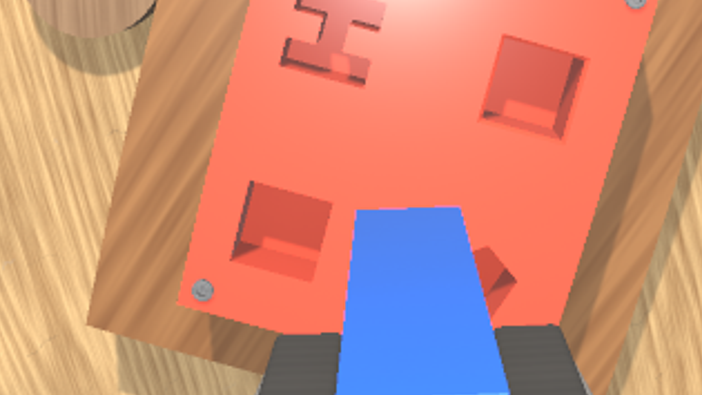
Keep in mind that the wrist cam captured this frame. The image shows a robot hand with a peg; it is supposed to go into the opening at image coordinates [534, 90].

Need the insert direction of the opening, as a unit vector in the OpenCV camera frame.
[-0.04, -0.17, 0.98]
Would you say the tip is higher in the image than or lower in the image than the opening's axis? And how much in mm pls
Lower, 20.0 mm
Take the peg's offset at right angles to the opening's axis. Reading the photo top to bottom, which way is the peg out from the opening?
Toward the bottom
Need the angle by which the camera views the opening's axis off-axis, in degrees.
10°
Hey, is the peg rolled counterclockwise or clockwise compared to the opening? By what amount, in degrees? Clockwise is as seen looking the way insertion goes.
Counterclockwise, 17°
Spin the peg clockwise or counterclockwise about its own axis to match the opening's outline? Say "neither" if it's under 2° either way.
Clockwise
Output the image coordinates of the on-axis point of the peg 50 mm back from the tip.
(417, 361)
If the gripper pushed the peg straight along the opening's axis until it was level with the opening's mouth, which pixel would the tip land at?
(408, 175)
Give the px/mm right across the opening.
4.2
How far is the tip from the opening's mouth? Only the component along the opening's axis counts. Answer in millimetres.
Unclear from nearly end-on: roughly 54 to 82 mm. A side view would settle it.
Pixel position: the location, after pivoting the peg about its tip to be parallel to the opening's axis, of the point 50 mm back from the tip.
(412, 359)
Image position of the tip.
(409, 257)
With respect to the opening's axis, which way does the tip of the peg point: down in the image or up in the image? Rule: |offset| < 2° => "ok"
ok
